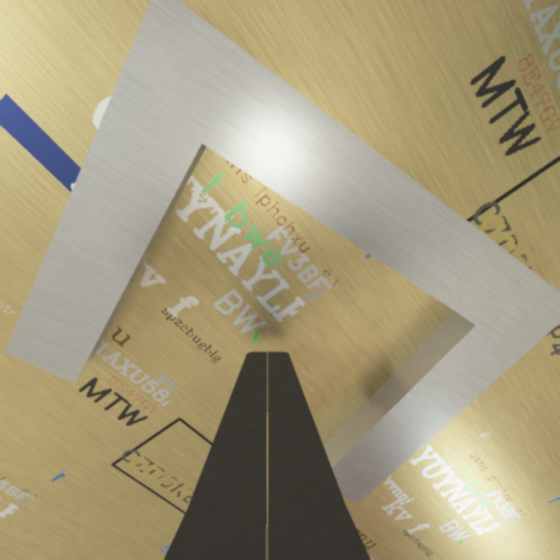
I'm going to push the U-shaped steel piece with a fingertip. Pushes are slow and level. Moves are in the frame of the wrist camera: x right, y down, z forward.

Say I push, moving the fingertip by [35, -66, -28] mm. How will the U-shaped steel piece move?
It slides along with almost no turn.

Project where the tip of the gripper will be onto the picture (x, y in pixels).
[404, 116]

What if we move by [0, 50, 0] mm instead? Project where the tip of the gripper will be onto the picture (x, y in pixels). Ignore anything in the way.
[267, 509]

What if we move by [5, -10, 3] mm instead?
[282, 325]
